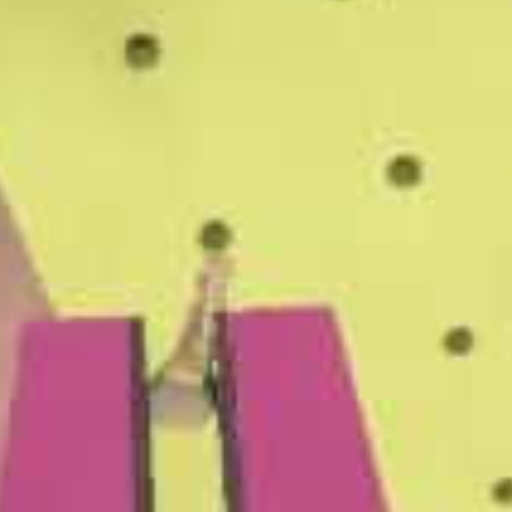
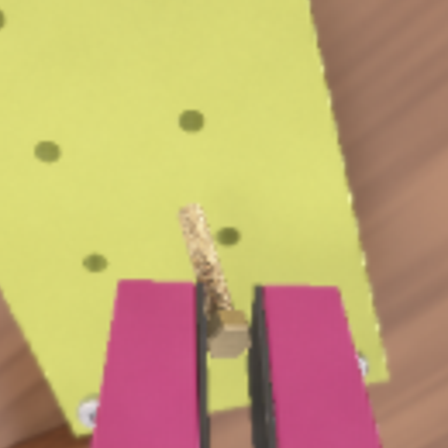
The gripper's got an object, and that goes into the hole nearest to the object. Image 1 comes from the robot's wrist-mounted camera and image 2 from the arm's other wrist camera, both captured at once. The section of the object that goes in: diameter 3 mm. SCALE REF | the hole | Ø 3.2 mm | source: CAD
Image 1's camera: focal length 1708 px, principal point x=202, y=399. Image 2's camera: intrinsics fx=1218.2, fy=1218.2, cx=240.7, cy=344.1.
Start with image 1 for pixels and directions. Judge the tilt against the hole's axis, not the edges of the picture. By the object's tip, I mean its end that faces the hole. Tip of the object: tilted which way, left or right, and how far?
11° to the right
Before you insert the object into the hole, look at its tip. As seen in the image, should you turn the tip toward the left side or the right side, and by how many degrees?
The left side, 11 degrees
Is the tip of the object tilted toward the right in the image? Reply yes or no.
yes
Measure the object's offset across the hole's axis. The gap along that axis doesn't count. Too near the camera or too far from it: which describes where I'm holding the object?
Too near the camera.
